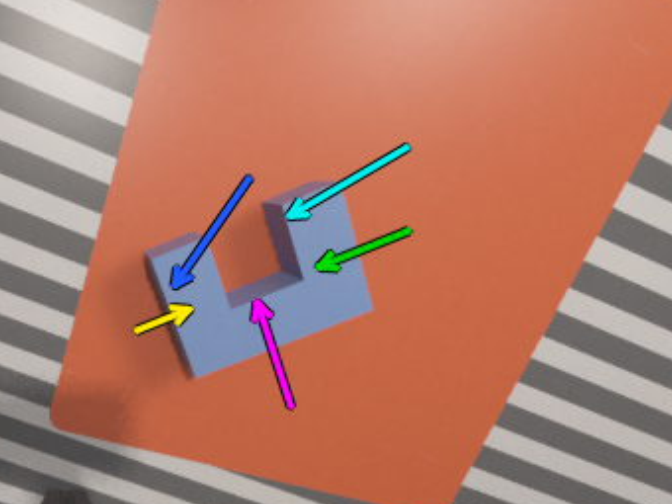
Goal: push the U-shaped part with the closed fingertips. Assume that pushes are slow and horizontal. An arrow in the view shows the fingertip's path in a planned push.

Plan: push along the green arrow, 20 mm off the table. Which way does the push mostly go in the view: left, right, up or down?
left

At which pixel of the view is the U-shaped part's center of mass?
(256, 287)

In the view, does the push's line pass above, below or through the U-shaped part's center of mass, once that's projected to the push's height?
Through it

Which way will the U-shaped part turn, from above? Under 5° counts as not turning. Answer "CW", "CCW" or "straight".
straight
